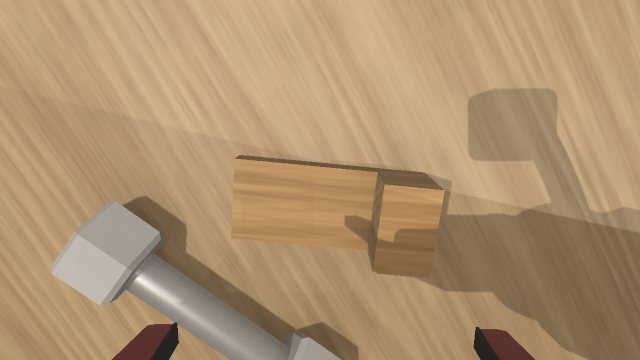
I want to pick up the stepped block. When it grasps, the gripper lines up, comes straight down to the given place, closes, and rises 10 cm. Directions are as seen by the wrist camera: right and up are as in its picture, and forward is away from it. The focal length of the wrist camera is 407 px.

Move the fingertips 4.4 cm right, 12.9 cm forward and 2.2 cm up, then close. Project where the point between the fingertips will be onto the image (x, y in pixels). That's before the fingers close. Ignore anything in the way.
[403, 204]

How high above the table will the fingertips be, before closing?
2.2 cm

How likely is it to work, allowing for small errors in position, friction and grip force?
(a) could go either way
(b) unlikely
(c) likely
c
